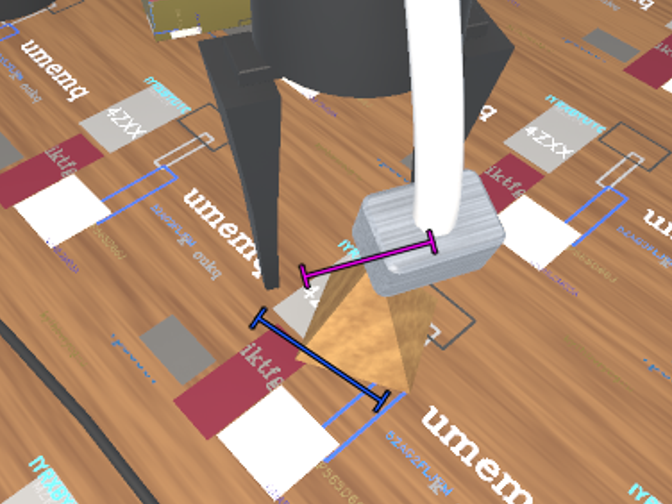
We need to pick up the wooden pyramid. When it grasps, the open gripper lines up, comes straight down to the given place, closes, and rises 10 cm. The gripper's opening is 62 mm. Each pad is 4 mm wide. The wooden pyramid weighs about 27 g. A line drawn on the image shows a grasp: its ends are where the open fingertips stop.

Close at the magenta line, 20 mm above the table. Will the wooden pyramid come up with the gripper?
No.
